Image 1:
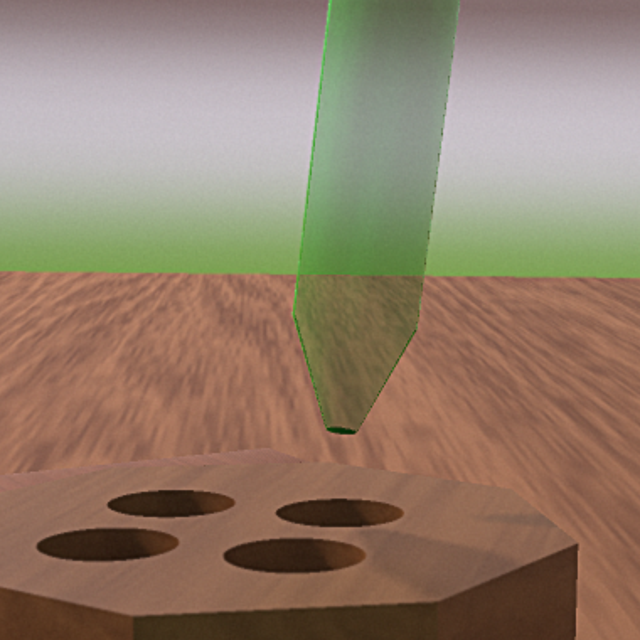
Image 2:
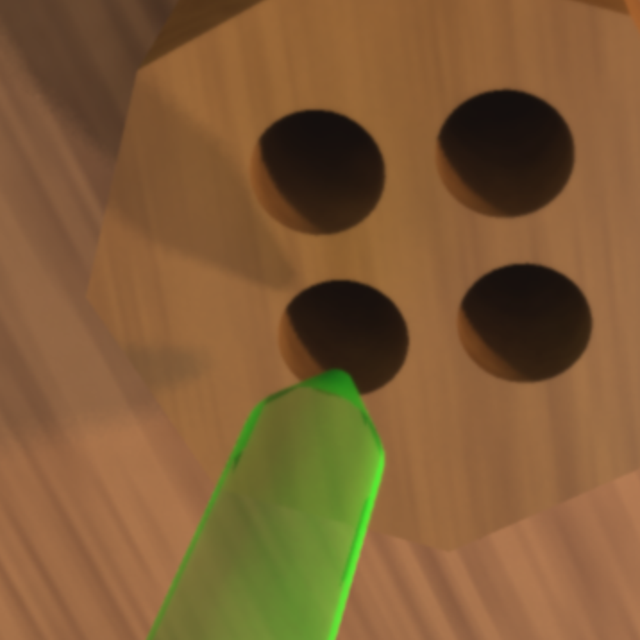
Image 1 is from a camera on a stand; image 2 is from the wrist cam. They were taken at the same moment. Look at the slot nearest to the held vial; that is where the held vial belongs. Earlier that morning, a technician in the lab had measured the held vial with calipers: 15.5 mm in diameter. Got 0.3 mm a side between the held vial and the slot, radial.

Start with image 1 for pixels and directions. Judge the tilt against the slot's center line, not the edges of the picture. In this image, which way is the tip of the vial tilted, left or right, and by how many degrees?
Left, 6 degrees

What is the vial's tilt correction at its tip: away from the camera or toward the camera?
The tip needs 3° toward the camera.

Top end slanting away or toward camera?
toward
